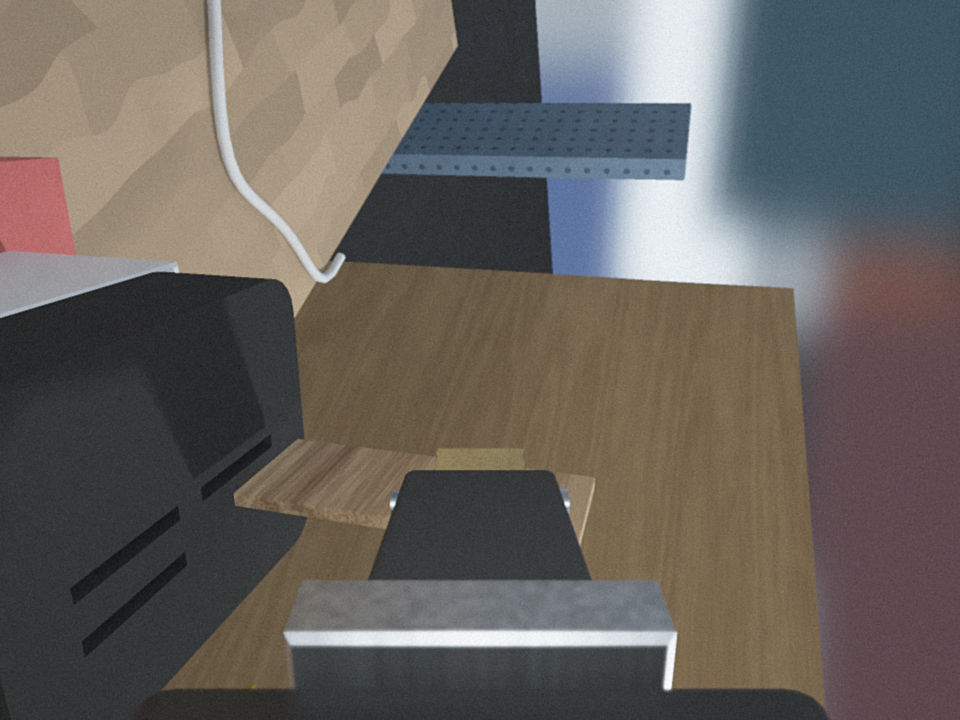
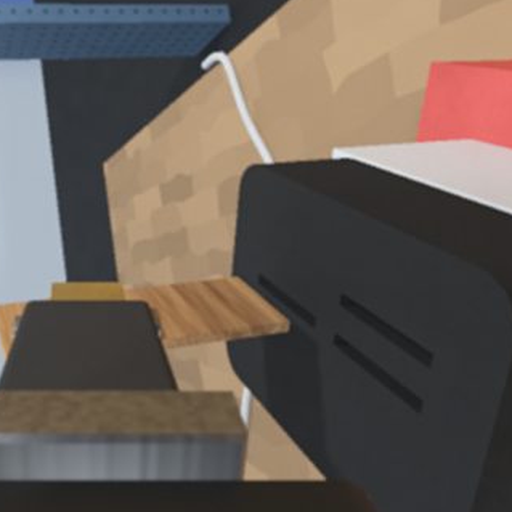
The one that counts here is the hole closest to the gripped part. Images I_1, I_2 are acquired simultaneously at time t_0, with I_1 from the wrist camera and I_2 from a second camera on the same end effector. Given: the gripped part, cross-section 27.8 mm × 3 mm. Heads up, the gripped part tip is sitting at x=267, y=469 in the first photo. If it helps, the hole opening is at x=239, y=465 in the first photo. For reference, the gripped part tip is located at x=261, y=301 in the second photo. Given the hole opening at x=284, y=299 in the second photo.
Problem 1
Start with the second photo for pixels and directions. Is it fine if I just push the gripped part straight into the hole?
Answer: Yes. It's lined up and straight, so slide it straight in.
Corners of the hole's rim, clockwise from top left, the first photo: x=200, y=487, x=270, y=433, x=271, y=446, x=202, y=501
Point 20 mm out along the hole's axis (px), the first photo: x=317, y=476
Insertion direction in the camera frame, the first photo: [-0.96, -0.09, 0.25]
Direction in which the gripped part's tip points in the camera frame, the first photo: [-0.97, -0.09, 0.24]
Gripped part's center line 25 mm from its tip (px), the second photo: x=178, y=312
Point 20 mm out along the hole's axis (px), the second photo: x=220, y=308
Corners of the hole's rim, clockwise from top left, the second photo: x=259, y=273, x=316, y=317, x=314, y=329, x=257, y=283
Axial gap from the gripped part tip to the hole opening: 7 mm
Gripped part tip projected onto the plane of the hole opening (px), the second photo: x=284, y=298
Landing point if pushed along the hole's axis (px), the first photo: x=239, y=465
